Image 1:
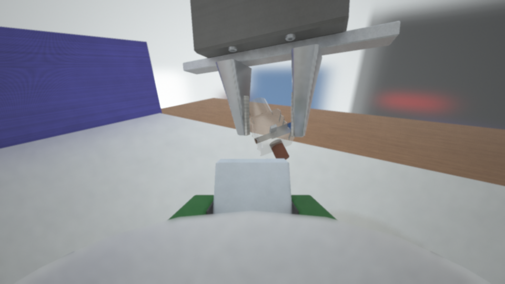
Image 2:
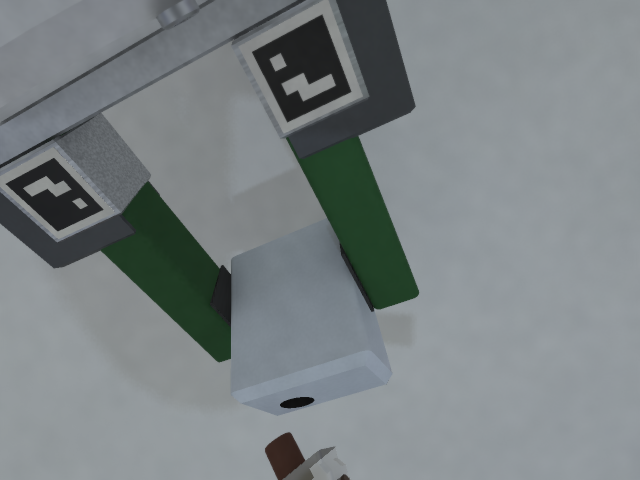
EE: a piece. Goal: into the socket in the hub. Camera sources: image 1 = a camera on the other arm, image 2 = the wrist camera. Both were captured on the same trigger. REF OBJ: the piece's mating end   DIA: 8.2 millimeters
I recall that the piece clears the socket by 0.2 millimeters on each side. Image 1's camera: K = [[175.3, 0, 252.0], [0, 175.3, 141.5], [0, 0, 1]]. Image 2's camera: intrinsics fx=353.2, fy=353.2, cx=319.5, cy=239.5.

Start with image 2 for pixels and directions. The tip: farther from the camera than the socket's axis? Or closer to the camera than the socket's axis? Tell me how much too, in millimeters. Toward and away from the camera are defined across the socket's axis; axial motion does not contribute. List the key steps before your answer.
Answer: Image 2: tip at (277, 441), socket at (297, 402)
Image 1: tip at (283, 159), socket at (264, 162)
Let g be the gap along the axis, d the offset away from image 2's camera, and s the offset to the right in image 2
s ≈ -5.9 mm
In image 2 it looks 8.8 mm out along the axis: 0.97 g + 0.26 d + 0.01 s = 8.8
In image 1 it looks 1.8 mm out along the axis: 0.99 g - 0.15 d - 0.06 s = 1.8
Solving: g = 4.2 mm, d = 18.3 mm
Answer: 18.3 mm farther
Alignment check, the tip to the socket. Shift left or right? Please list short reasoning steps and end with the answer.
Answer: Tip at (277, 441), socket at (297, 402)
Gap along the axis ≈ 4.2 mm
Pushed straight in, it lands at (276, 424)
Its miss has a component of 22.4 px left
Scale that way ≈ 3.83 px/mm
Offset = 22.4 / 3.83 = 5.8 mm
Answer: Right
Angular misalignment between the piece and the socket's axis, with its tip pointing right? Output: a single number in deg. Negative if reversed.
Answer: -23
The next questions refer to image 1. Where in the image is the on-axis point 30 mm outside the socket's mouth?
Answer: (262, 111)
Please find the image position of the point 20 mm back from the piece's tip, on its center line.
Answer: (270, 132)
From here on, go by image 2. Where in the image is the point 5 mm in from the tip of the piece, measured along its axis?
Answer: (286, 459)
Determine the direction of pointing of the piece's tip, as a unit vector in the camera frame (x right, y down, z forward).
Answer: [-0.53, -0.65, 0.55]
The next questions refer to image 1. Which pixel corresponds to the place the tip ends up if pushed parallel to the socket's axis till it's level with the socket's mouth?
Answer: (283, 166)
